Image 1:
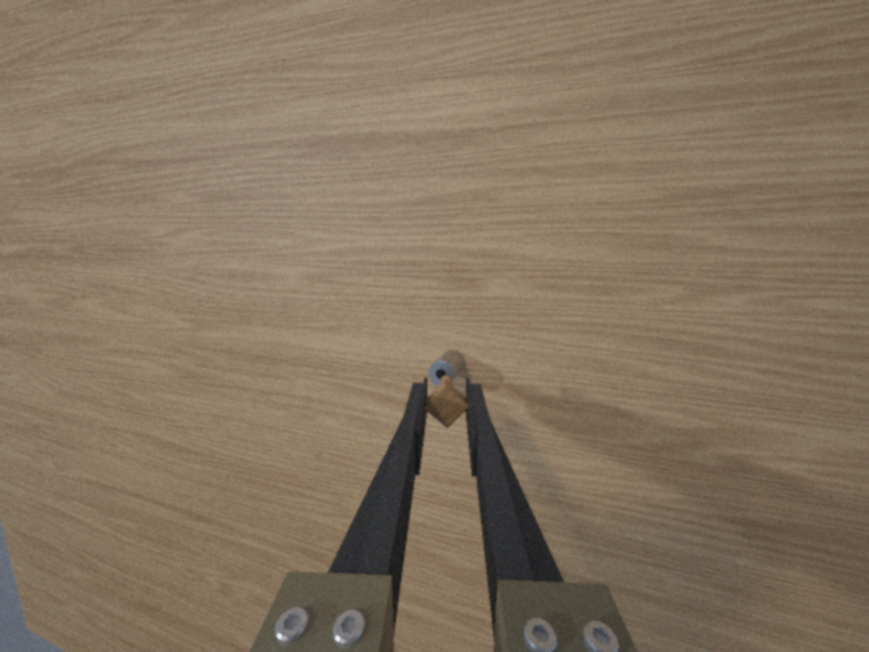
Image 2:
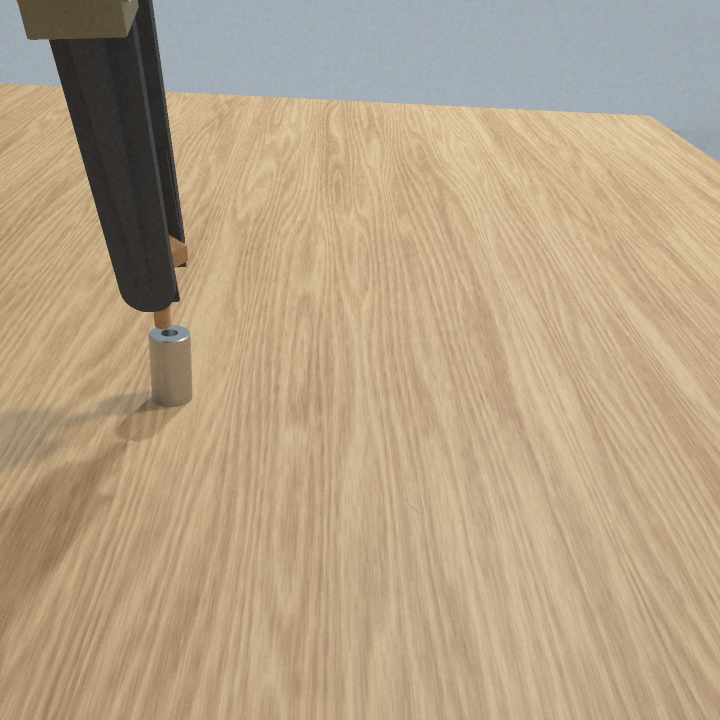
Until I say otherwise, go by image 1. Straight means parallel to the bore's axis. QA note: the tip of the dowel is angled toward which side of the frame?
Left

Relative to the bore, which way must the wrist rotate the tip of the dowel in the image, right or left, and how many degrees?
Right, 15 degrees

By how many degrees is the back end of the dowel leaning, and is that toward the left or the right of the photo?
15°, toward the right.

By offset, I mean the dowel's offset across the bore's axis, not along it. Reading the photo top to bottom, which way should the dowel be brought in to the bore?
Toward the top

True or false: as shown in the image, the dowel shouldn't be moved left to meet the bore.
False

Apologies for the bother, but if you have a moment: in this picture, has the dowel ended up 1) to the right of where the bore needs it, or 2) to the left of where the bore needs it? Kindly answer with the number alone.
1
